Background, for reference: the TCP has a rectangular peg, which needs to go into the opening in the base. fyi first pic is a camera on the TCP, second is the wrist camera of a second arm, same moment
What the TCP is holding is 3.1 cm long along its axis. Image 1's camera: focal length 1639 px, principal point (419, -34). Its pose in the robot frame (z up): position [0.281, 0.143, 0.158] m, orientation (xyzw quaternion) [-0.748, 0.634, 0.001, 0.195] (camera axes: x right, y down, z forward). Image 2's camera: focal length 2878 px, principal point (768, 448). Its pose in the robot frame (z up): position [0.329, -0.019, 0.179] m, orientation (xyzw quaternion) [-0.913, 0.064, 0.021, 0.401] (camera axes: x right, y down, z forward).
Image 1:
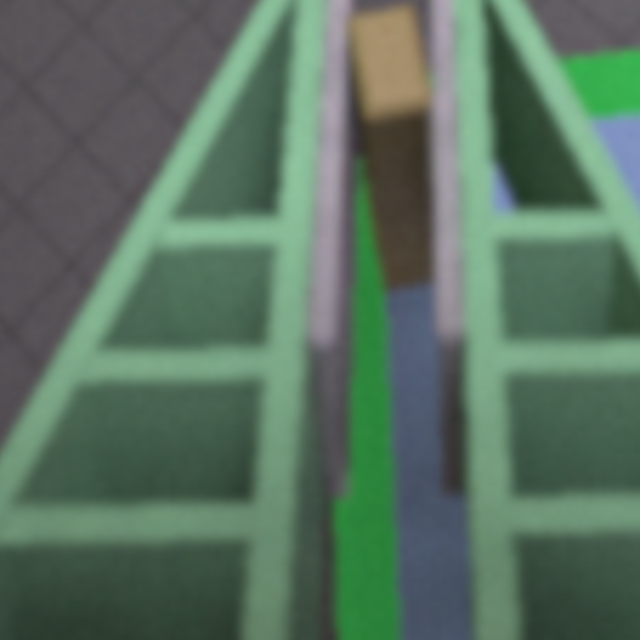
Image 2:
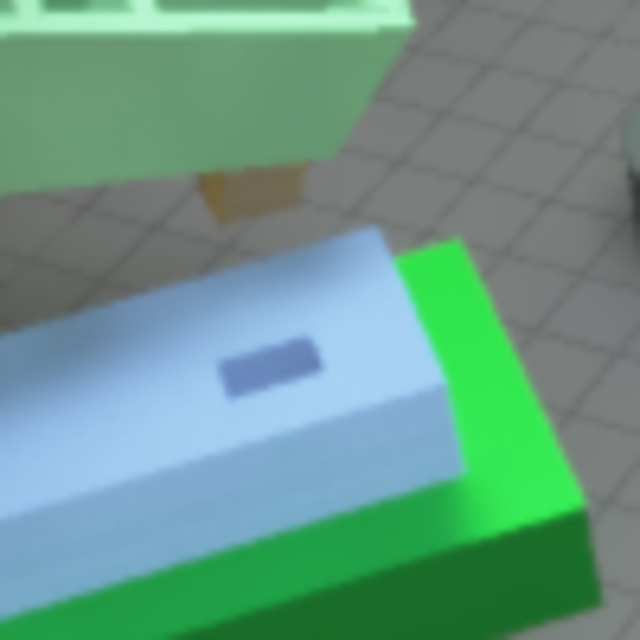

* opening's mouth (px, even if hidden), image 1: (558, 281)
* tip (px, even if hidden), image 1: (403, 245)
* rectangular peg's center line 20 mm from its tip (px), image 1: (394, 133)
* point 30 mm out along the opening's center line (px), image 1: (480, 229)
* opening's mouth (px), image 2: (270, 367)
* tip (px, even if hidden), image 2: (248, 201)
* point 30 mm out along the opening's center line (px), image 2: (189, 77)
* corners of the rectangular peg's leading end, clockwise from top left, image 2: (205, 196), (275, 179), (291, 207), (221, 224)
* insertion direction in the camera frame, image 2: [0.09, 0.73, 0.68]
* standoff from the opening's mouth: 9.4 mm
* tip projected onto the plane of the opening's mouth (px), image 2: (271, 286)
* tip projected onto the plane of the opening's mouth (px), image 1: (432, 260)

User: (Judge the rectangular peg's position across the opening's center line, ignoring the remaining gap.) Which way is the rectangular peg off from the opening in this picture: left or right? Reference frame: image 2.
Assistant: right

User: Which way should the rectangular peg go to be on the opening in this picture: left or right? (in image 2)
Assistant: left

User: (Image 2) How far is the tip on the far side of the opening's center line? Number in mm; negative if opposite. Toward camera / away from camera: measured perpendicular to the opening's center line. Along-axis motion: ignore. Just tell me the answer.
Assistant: 10.7

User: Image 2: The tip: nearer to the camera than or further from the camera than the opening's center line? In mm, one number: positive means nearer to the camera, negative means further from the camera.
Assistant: -10.7

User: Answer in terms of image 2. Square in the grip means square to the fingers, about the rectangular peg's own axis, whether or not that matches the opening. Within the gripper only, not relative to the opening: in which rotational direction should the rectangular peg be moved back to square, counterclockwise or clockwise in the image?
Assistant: Clockwise

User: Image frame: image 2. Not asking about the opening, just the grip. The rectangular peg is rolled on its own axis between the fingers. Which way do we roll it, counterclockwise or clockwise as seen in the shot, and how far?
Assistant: Clockwise, 10°

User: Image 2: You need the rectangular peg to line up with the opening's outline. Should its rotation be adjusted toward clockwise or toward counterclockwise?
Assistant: It should be adjusted toward clockwise.

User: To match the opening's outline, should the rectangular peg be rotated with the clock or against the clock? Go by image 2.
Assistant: with

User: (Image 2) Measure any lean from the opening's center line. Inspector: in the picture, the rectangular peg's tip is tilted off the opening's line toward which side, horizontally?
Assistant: Left

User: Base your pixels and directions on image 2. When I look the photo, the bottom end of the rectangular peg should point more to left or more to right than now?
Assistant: right

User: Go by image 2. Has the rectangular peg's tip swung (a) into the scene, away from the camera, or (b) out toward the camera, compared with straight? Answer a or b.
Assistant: a

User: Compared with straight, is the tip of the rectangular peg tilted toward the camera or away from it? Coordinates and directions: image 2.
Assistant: The tip is tilted 13° away from the camera.

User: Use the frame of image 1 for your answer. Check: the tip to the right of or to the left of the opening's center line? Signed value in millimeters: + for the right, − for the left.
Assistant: -10.7
